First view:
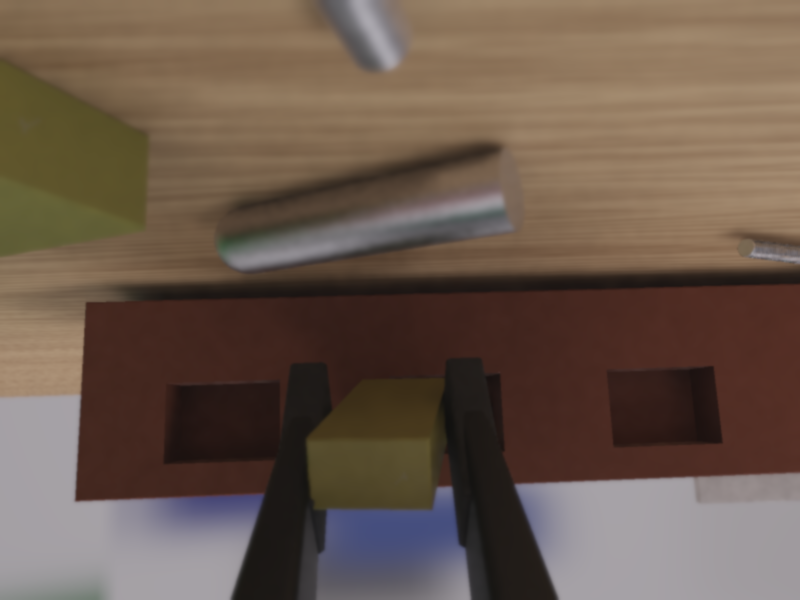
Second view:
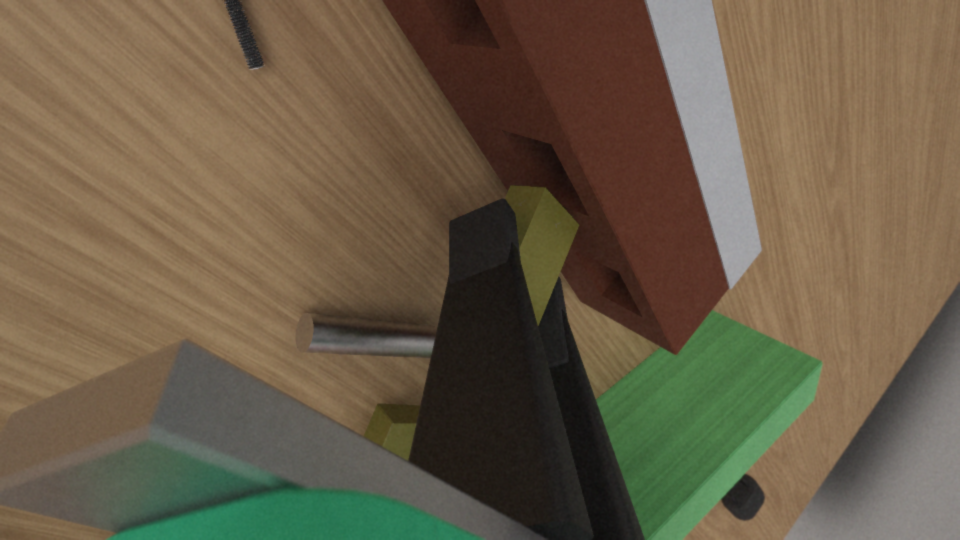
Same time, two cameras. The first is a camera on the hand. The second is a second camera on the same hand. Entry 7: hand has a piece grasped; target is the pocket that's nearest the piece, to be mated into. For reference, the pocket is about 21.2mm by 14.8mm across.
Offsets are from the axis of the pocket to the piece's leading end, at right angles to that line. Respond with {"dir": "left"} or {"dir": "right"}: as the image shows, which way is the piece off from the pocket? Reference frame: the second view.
{"dir": "right"}
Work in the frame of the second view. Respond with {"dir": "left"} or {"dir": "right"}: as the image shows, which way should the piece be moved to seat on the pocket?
{"dir": "left"}
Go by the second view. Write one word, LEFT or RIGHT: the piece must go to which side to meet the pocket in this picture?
LEFT
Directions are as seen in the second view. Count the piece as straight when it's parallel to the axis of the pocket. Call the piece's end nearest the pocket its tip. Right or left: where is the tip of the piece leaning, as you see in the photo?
left
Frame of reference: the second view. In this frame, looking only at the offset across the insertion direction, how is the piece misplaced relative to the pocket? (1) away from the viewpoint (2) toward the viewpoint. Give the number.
1
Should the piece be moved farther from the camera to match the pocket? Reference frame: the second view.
No
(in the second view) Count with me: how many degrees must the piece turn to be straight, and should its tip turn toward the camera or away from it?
4 degrees, toward the camera.
